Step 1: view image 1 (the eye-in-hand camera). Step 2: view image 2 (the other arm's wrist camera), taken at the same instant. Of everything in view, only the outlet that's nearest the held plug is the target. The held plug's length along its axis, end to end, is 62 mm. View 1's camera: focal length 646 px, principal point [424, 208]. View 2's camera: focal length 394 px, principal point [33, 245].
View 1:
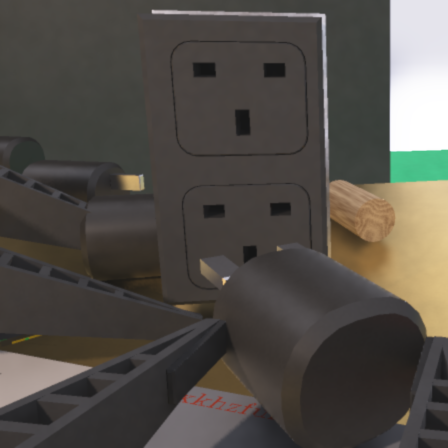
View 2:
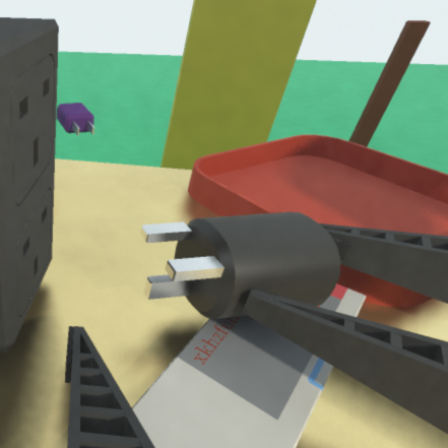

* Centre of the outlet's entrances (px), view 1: [249, 236]
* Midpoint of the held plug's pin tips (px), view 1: [251, 288]
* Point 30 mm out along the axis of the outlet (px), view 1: [242, 265]
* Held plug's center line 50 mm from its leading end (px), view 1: [339, 358]
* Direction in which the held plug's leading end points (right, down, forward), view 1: [-0.60, -0.22, 0.77]
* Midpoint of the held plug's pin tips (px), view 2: [150, 272]
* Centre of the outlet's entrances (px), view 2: [35, 250]
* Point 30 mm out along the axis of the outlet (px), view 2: [115, 265]
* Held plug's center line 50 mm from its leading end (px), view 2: [275, 261]
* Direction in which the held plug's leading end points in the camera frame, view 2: [-0.99, 0.07, -0.14]
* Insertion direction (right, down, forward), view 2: [-0.95, -0.17, 0.25]
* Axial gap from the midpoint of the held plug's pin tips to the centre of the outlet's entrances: 42.4 mm
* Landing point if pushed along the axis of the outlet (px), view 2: [38, 251]
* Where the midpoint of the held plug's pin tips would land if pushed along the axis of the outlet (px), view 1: [259, 244]
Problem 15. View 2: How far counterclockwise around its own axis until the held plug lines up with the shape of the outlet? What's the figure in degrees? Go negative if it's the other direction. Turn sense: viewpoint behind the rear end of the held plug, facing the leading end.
1
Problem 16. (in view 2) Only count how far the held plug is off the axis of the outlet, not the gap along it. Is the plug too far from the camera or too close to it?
Too far from the camera, by 4.4 mm.
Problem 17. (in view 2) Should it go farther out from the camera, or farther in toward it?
Farther in toward the camera, 4.4 mm.
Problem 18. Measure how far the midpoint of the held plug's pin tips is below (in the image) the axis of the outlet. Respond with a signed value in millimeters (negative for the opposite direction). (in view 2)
0.3
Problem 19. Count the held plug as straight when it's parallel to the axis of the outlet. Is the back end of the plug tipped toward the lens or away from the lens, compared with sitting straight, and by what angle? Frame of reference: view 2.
Away from the lens, 22°
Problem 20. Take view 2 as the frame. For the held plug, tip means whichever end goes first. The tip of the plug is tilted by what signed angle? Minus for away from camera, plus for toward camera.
+22°
